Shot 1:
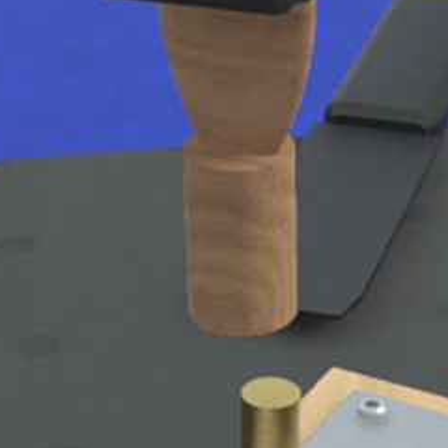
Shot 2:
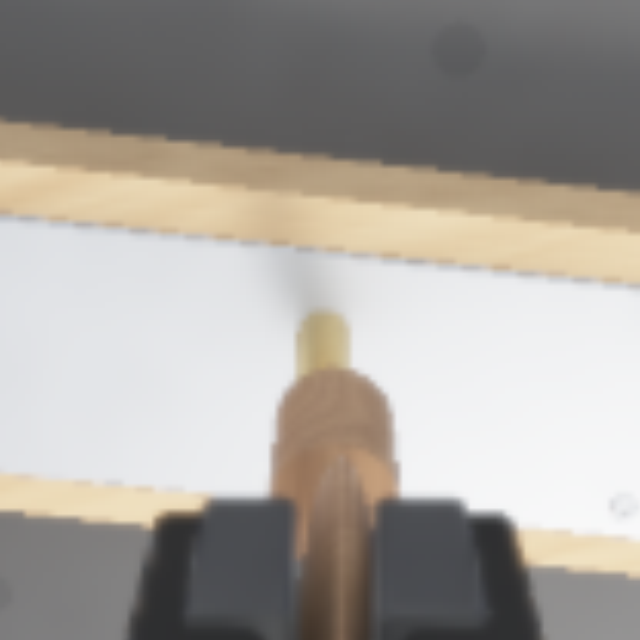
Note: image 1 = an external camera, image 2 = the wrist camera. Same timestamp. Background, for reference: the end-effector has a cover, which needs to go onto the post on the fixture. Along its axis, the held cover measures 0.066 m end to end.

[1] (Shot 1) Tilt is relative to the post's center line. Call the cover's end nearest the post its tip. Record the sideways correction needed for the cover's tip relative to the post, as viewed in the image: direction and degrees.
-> Left, 2°

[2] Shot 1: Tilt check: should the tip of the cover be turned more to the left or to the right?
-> left

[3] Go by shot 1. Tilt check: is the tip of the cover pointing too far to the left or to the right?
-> right

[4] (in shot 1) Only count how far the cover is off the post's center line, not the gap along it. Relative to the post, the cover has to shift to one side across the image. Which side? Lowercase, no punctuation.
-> right

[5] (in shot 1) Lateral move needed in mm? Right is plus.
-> 3.8 mm

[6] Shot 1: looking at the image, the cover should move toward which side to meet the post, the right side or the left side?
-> the right side

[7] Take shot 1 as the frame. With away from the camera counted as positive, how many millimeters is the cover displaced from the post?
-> 3.1 mm

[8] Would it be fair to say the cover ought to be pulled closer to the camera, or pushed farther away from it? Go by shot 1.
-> pulled
